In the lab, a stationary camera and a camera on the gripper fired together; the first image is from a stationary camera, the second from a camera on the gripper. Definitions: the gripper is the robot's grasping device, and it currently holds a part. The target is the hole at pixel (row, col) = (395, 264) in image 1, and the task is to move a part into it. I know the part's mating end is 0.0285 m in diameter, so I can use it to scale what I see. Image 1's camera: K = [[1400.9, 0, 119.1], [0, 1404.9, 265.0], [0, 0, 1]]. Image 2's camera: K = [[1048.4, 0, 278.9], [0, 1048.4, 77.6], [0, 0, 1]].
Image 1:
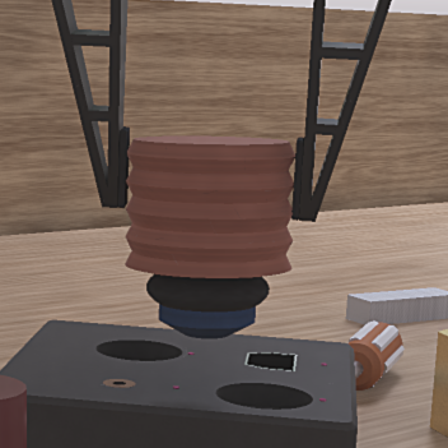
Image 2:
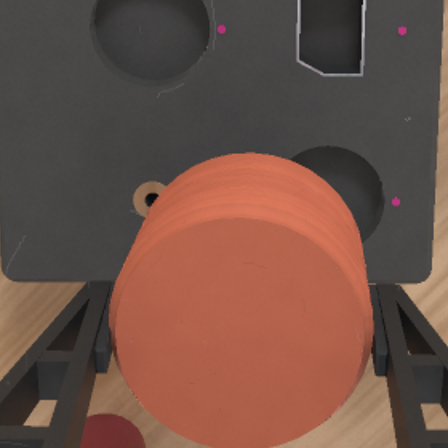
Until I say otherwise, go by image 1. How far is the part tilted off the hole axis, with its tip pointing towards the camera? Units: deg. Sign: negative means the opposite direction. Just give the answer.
2.0
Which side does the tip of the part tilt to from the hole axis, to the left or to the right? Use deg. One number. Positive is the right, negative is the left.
2.0
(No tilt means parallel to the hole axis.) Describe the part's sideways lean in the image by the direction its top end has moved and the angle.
Left, 2.0°
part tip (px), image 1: (206, 334)
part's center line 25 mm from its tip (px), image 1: (208, 250)
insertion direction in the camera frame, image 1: [-0.05, 0.98, 0.18]
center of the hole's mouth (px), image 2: (327, 201)
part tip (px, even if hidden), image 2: (254, 231)
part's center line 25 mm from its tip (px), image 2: (248, 270)
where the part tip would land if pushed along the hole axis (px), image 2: (255, 205)
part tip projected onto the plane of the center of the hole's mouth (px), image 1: (203, 391)
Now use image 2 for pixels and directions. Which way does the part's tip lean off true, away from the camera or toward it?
Away
